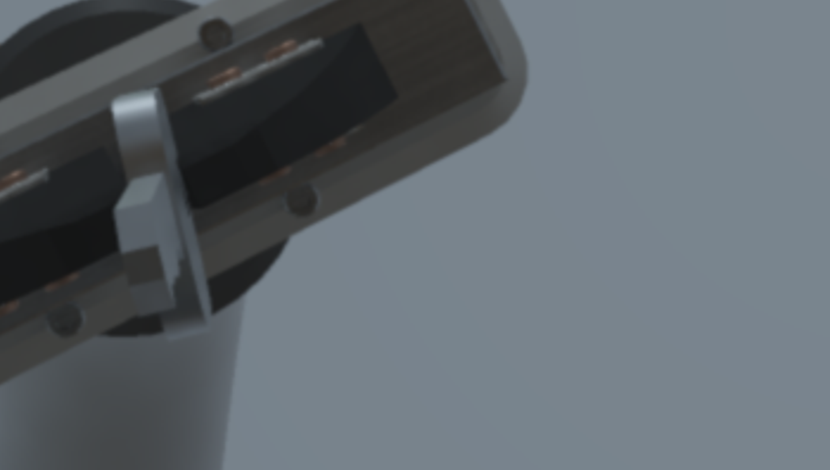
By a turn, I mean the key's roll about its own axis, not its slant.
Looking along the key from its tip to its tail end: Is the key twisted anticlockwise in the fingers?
No

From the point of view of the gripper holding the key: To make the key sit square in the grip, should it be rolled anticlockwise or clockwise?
Clockwise

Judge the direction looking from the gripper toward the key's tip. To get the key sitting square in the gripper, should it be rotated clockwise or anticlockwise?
Clockwise
